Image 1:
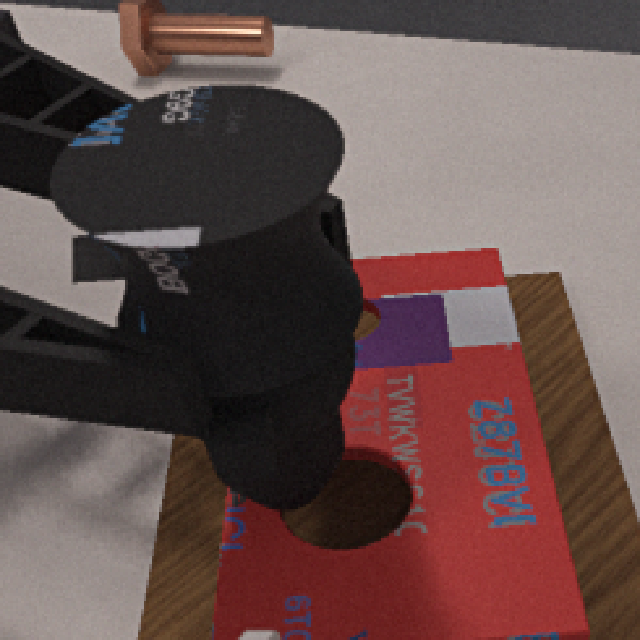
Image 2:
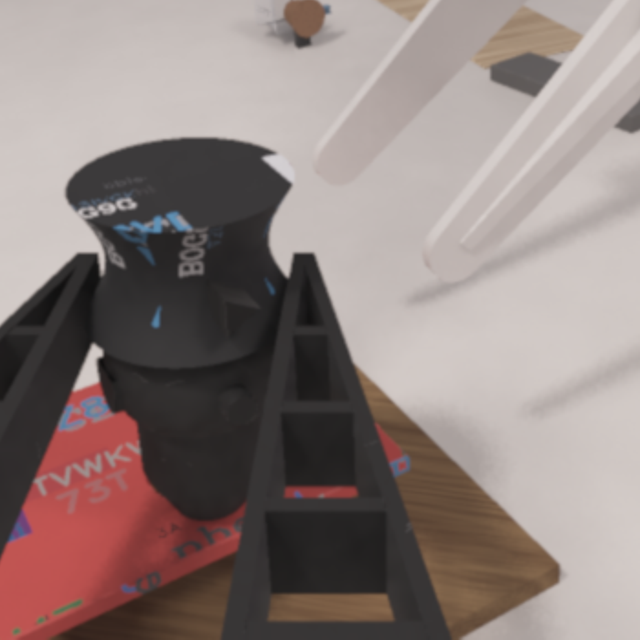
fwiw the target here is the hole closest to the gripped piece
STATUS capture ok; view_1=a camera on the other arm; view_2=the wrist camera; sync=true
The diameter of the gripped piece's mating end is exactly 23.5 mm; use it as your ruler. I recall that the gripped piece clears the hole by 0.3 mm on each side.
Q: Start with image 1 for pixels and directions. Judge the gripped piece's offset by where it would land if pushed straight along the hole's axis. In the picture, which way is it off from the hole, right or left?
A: left

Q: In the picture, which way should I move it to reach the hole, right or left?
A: right

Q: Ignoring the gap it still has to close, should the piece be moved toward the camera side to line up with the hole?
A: Yes

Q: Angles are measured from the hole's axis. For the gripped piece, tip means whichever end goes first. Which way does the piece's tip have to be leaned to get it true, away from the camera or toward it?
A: Toward
